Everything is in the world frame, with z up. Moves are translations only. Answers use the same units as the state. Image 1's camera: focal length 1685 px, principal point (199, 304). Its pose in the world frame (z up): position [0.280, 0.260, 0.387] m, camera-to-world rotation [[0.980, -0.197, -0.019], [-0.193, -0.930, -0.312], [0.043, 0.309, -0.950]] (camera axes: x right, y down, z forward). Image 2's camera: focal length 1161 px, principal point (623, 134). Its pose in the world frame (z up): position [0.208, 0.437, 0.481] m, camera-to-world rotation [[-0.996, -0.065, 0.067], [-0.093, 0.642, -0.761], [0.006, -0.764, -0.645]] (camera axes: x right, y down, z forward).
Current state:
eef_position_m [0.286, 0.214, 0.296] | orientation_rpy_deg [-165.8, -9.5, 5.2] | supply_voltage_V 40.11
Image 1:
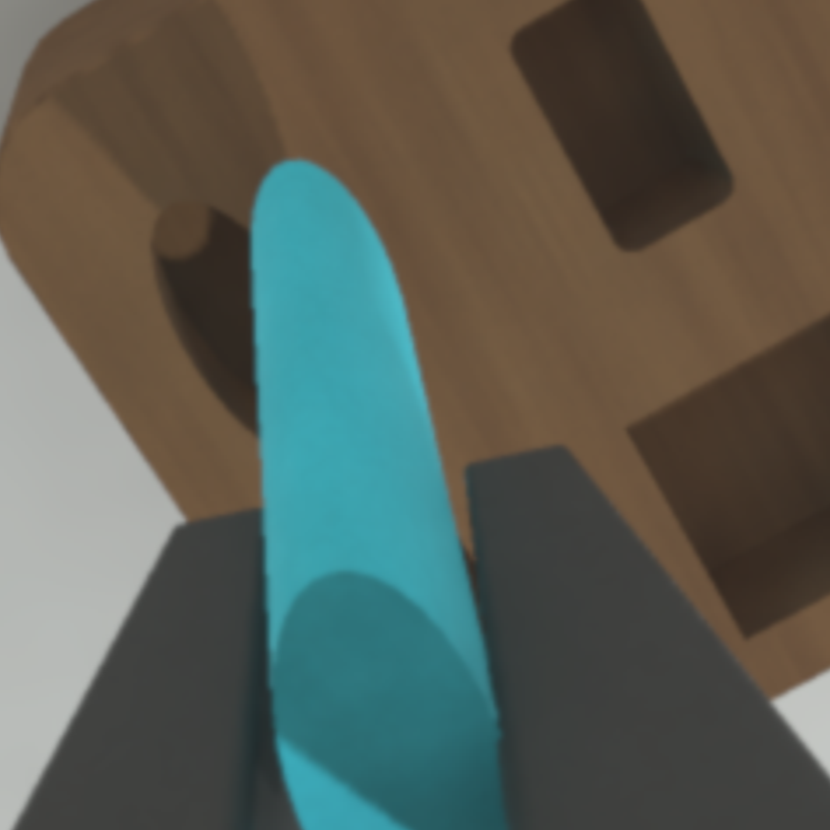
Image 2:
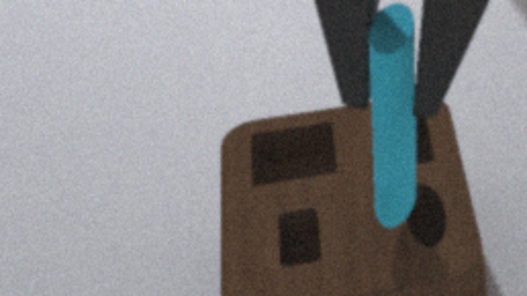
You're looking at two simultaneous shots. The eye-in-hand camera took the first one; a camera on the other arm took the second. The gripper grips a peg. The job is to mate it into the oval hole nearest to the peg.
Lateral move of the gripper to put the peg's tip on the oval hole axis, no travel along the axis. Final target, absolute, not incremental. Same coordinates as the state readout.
[0.280, 0.210, 0.296]
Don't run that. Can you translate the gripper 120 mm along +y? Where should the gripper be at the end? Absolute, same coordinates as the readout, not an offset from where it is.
[0.286, 0.334, 0.296]
